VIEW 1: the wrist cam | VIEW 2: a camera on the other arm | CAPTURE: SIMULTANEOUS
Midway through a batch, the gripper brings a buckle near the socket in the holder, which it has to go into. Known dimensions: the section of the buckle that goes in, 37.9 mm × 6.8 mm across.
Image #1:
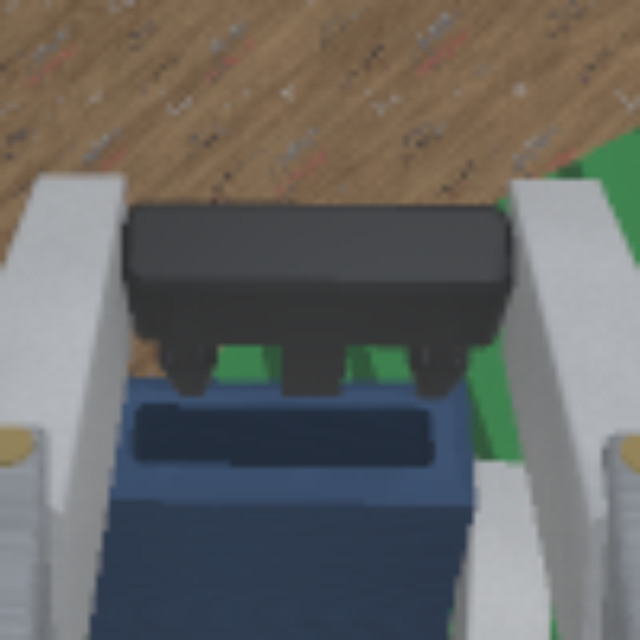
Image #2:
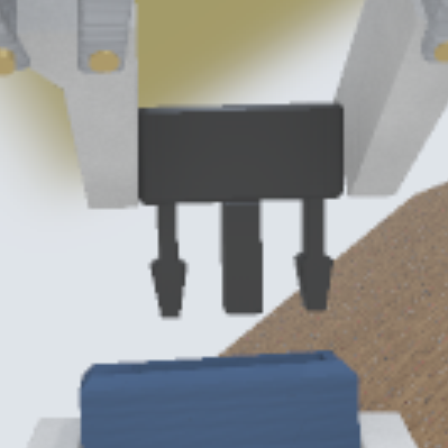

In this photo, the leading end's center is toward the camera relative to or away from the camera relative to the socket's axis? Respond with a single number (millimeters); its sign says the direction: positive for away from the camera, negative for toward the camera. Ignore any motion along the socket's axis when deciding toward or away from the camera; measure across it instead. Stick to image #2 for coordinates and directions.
5
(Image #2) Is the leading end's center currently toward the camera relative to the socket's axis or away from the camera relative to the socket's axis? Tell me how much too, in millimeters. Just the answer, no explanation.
away, 5 mm
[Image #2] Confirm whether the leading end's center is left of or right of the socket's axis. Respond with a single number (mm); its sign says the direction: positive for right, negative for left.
3
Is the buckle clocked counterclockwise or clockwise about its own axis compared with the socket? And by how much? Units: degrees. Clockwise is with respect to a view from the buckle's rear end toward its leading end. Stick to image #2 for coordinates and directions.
0 deg
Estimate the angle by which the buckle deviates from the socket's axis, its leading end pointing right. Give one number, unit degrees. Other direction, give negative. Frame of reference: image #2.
-1
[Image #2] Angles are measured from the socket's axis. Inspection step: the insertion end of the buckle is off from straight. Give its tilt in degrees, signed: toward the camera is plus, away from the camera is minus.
-5°
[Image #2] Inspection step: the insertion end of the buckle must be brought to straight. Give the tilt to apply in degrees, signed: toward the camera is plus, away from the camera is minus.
5°
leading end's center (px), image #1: [311, 370]
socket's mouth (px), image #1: [282, 435]
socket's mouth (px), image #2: [229, 362]
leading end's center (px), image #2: [242, 311]
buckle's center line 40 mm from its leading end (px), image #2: [238, 118]
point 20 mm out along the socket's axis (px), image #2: [225, 264]
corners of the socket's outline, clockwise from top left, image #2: [133, 364], [318, 352], [327, 360], [134, 372]
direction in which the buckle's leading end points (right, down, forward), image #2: [0.02, 0.99, 0.13]
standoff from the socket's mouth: 10 mm
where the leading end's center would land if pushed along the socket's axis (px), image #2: [244, 356]
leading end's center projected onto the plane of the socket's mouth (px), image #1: [310, 400]
